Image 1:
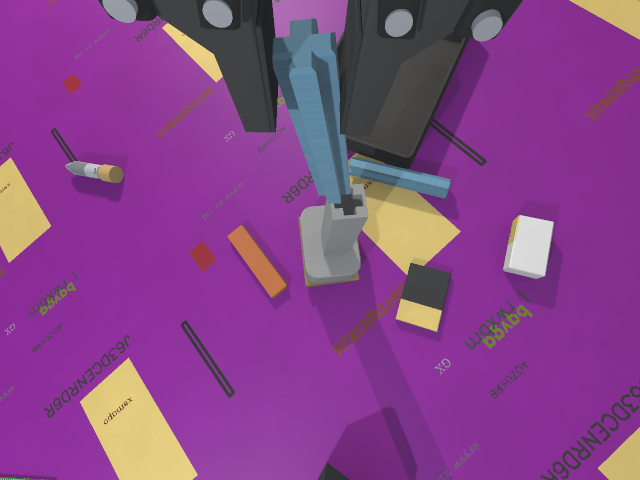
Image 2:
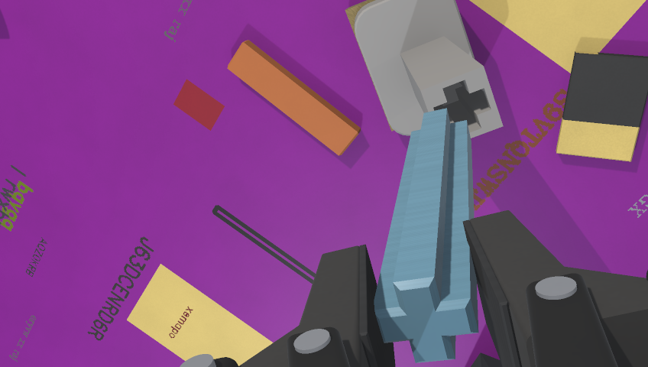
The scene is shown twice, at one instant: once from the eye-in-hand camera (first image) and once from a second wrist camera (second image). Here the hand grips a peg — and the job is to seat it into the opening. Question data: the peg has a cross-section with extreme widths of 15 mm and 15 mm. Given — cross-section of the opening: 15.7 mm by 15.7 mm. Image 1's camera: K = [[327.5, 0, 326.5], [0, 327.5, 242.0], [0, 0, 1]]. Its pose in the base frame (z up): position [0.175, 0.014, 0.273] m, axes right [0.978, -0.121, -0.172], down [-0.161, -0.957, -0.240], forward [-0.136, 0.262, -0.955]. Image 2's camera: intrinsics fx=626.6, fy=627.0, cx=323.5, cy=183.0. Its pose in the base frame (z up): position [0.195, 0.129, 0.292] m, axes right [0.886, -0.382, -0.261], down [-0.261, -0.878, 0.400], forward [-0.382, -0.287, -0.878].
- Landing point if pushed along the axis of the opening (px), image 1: (331, 203)
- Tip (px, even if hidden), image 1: (334, 189)
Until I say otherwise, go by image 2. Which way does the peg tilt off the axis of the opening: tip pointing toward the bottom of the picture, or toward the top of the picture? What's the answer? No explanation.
Up
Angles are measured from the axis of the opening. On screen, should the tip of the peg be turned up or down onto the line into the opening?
down
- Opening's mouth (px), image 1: (348, 201)
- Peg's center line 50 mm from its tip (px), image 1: (321, 131)
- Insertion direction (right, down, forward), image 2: [0.04, -0.33, 0.94]
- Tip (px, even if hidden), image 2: (441, 135)
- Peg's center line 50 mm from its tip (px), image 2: (433, 217)
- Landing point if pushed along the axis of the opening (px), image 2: (433, 120)
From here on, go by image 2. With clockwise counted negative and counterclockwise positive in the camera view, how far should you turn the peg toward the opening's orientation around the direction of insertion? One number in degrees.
+7°
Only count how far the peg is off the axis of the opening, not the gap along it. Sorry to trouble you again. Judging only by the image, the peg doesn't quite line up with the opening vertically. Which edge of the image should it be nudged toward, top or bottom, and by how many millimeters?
Top, 3.7 mm
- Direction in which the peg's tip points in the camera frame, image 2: [0.20, -0.40, 0.89]
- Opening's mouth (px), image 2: (462, 108)
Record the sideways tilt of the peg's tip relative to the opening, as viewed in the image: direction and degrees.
Right, 9°
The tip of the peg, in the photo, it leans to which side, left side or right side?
right
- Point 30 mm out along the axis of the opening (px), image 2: (482, 134)
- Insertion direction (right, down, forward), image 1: [-0.07, 0.27, 0.96]
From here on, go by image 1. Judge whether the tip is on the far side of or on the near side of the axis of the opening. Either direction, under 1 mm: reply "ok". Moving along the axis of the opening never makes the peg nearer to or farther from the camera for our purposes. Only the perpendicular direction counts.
Near side
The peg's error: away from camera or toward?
Toward the camera.
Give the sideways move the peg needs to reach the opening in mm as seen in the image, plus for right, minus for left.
+8.3 mm
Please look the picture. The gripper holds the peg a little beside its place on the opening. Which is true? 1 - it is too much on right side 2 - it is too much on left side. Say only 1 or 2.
2
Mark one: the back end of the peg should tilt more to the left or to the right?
right
